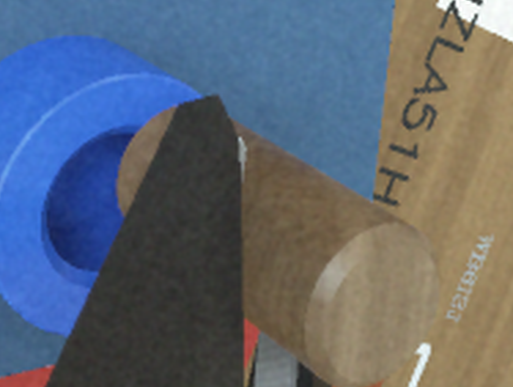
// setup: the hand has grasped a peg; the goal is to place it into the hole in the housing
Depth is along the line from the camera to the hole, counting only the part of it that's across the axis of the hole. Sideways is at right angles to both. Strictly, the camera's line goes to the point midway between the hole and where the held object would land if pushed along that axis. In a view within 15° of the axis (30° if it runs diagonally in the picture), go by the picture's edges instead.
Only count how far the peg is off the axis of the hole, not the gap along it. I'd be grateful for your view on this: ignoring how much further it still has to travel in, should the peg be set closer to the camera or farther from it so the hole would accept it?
closer
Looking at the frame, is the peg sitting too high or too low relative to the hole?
Too high
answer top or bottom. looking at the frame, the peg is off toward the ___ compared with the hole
top
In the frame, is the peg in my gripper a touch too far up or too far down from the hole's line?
up
